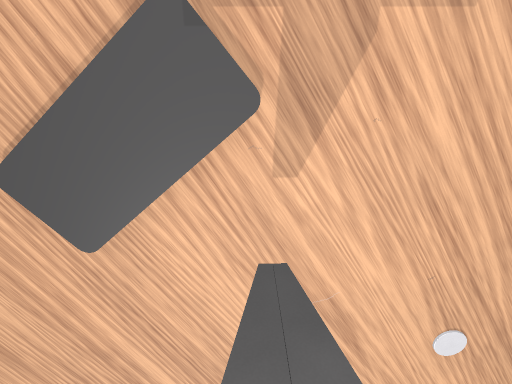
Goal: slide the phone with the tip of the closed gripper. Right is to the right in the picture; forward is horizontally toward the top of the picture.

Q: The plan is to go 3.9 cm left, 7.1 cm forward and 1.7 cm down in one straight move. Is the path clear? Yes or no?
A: Yes
